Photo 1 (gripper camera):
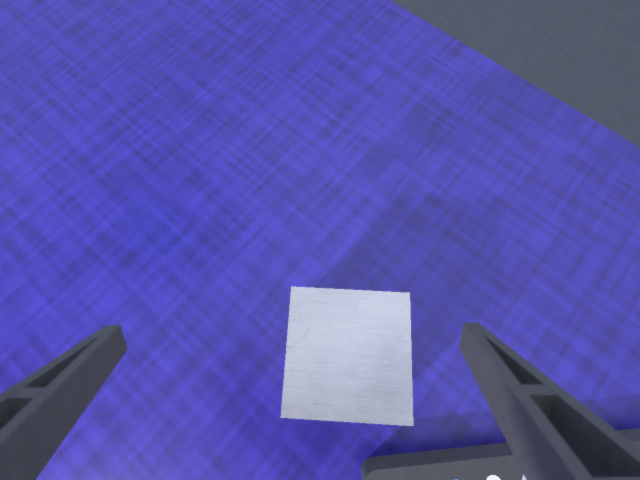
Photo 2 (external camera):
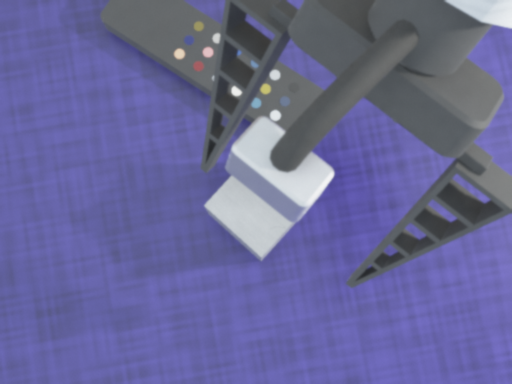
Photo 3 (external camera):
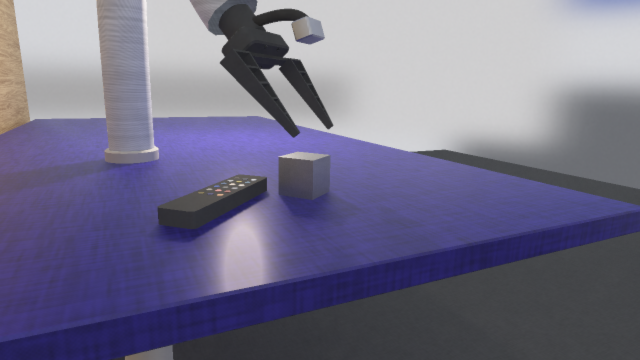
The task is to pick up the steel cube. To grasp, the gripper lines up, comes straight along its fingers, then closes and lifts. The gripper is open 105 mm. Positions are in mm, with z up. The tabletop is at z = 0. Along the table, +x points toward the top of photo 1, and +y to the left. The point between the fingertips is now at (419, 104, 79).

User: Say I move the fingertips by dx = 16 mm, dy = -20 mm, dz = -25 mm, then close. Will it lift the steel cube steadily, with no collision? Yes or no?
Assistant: No
